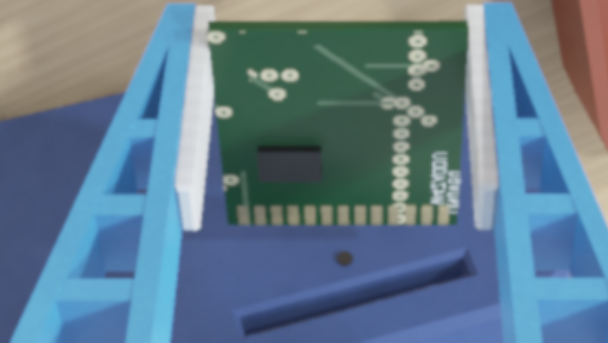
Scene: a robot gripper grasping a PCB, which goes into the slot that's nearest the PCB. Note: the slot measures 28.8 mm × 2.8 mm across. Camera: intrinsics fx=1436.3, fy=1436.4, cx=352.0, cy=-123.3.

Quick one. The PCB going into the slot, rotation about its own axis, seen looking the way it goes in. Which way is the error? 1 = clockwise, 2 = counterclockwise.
1

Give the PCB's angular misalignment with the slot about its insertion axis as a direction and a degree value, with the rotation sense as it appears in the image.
clockwise 17 deg

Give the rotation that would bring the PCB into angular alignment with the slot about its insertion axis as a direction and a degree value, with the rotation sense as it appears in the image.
anticlockwise 17 deg

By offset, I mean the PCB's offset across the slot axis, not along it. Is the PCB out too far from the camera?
Yes

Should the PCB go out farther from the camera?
No

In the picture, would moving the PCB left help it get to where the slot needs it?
No

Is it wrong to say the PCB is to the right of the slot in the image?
Yes
